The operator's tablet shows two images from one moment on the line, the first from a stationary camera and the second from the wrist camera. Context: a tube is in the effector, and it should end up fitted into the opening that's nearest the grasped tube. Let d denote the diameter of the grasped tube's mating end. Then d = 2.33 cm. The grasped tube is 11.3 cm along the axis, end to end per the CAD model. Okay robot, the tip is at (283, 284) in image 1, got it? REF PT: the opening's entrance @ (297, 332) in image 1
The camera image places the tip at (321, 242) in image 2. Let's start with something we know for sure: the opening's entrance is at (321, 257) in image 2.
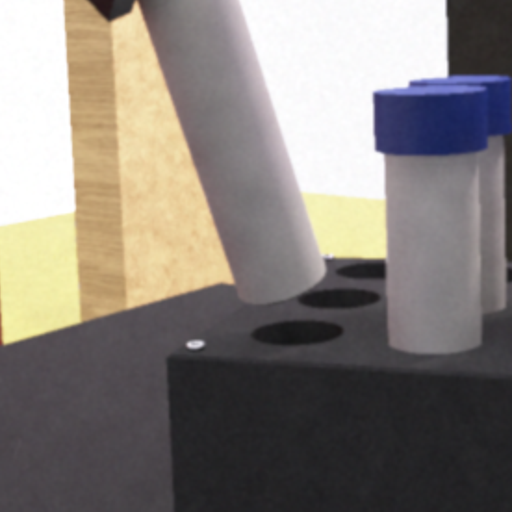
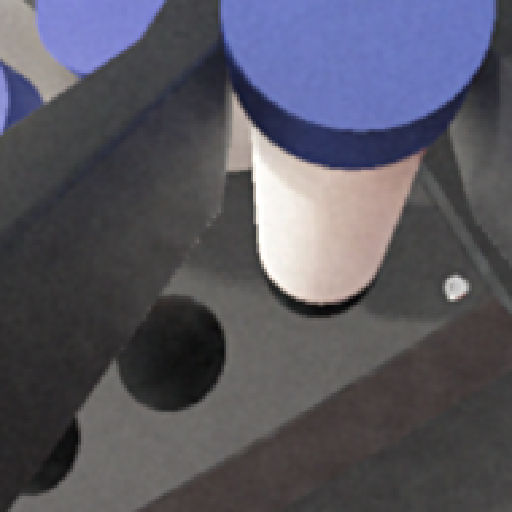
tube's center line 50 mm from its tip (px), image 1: (223, 104)
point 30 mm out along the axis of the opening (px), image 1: (293, 218)
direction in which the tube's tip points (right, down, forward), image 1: [0.27, 0.91, 0.32]
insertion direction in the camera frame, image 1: [0.03, 0.99, 0.12]
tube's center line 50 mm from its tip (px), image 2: (332, 169)
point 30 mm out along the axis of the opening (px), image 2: (272, 221)
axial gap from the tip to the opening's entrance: 13 mm
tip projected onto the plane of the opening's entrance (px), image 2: (341, 257)
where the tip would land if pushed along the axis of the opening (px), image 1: (285, 335)

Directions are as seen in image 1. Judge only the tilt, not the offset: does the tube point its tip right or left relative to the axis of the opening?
right

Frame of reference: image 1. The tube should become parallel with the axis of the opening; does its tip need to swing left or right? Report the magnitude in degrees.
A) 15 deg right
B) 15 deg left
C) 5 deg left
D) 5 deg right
B

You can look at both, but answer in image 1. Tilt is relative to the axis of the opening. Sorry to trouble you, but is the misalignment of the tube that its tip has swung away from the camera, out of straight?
Yes

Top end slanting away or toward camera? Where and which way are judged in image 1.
toward

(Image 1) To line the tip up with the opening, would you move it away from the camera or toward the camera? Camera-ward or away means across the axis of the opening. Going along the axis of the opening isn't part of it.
away

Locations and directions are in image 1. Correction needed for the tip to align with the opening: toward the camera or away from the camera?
away

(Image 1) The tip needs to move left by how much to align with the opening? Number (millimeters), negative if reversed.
-3

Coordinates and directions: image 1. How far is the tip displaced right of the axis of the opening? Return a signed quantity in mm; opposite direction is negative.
-3
